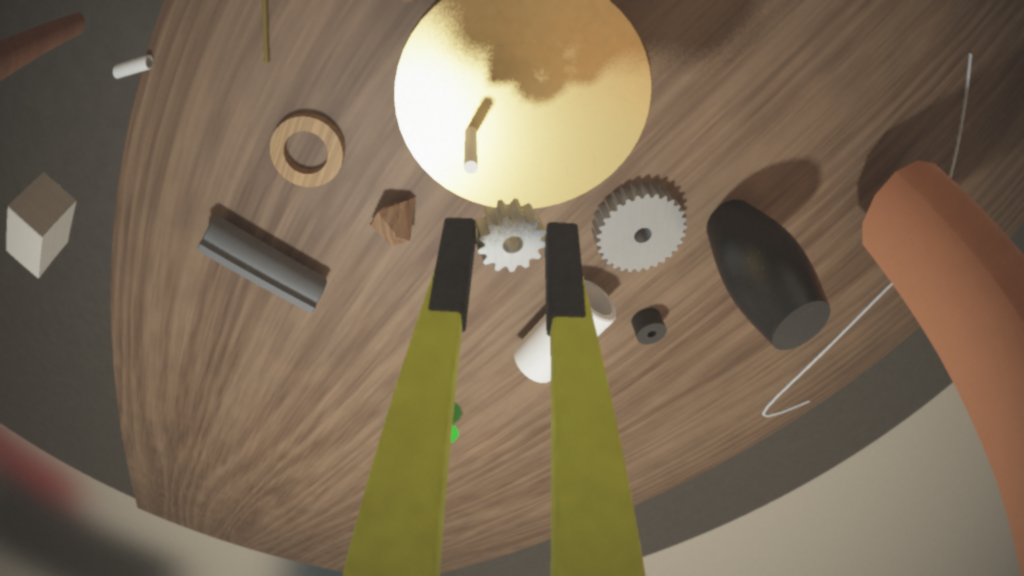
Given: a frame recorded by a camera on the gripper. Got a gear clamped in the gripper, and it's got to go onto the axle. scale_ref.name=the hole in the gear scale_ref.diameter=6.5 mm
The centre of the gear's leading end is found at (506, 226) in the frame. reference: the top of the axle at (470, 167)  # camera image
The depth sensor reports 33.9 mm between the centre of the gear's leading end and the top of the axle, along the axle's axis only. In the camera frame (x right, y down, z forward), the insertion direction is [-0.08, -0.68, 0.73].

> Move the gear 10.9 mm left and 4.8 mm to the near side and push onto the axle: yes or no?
No. Tilt the gear's rear end 7 degrees left, pivoting on its leading end. Then make that move, and slide it straight on.
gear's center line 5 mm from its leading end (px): (510, 235)
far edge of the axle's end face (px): (471, 174)
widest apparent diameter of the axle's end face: 15 px
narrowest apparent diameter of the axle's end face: 13 px
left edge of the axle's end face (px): (463, 168)
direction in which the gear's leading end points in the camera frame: [-0.20, -0.67, 0.71]
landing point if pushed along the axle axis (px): (500, 176)
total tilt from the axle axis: 7 degrees
